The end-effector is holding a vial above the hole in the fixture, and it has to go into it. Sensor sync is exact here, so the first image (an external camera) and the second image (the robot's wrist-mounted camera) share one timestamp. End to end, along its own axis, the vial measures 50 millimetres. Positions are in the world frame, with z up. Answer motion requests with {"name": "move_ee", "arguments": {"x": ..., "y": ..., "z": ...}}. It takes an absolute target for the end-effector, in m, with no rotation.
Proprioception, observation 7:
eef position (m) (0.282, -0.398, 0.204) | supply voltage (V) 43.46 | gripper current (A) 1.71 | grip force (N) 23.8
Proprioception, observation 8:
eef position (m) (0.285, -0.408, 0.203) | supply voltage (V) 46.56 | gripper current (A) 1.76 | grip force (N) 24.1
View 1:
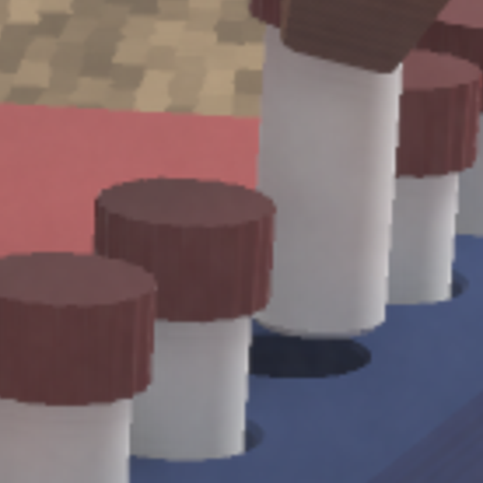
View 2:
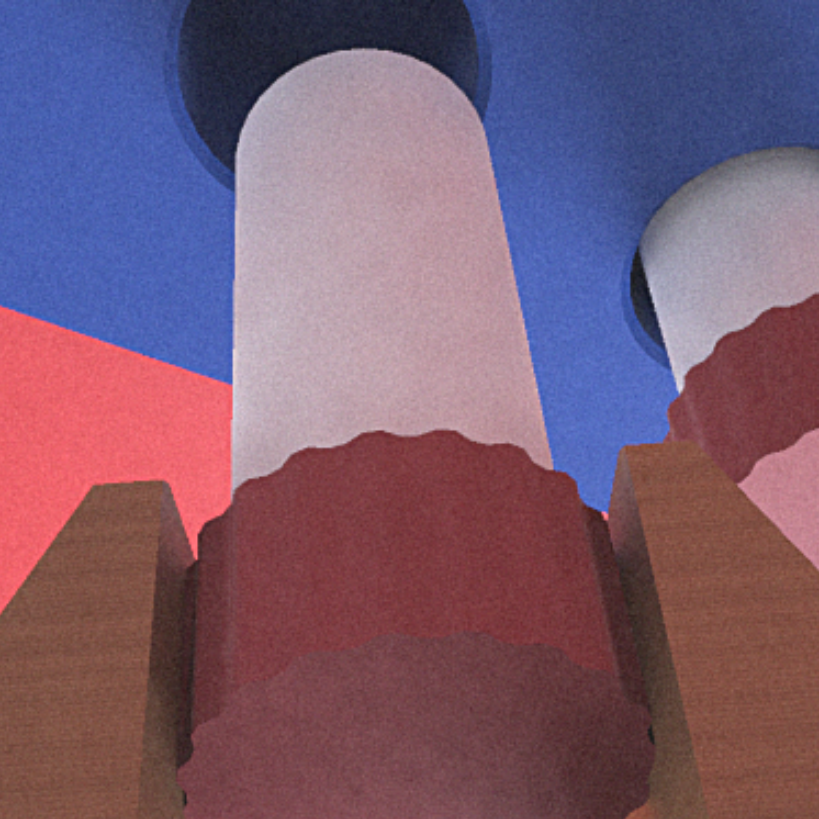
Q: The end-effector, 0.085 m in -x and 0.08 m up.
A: {"name": "move_ee", "arguments": {"x": 0.200, "y": -0.408, "z": 0.283}}
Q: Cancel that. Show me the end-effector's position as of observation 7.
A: (0.282, -0.398, 0.204)
